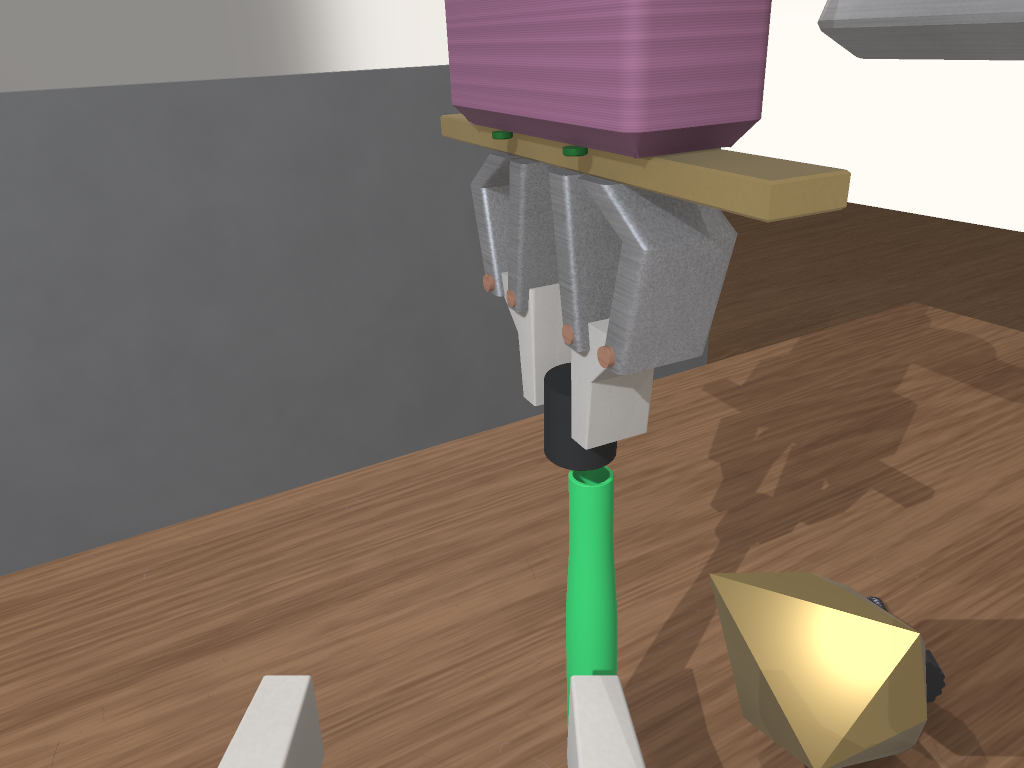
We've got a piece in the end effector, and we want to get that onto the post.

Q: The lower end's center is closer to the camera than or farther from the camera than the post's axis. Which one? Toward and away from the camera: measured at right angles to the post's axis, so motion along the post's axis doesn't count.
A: Closer
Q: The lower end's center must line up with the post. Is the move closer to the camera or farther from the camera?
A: Farther
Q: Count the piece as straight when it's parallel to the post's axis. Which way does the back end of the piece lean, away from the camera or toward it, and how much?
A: Toward the camera, 4 degrees.
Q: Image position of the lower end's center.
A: (580, 450)
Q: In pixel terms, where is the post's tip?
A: (591, 474)
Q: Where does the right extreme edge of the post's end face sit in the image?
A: (614, 474)
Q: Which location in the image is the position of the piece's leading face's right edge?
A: (616, 451)
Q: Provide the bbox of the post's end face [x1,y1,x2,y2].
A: [568, 462, 614, 486]
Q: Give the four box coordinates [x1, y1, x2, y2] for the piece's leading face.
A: [544, 431, 616, 471]
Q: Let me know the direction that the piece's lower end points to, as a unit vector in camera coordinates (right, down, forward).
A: [0.02, 0.88, 0.47]
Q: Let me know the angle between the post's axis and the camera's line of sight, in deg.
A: 59
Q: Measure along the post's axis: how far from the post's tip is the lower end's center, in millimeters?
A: 8 mm
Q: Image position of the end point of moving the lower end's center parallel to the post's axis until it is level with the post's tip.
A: (580, 478)
